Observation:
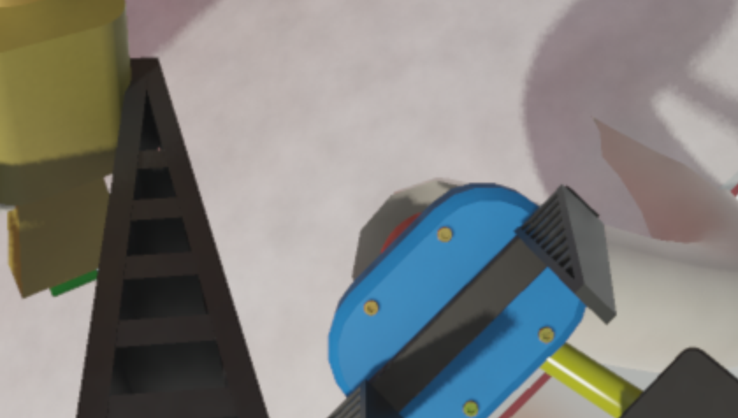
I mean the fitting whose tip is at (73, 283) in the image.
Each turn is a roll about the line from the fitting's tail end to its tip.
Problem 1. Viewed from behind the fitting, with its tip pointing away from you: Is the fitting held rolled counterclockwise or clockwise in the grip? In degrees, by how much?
27.9° counterclockwise
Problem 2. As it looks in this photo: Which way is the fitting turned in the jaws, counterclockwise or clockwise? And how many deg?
27.9° counterclockwise
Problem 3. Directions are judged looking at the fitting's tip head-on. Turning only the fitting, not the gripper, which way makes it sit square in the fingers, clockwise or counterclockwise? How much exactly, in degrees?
27.9° counterclockwise
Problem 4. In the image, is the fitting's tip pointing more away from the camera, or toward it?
Away
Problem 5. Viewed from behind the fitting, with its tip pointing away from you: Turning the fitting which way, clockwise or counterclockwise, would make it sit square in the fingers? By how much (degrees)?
27.9° clockwise
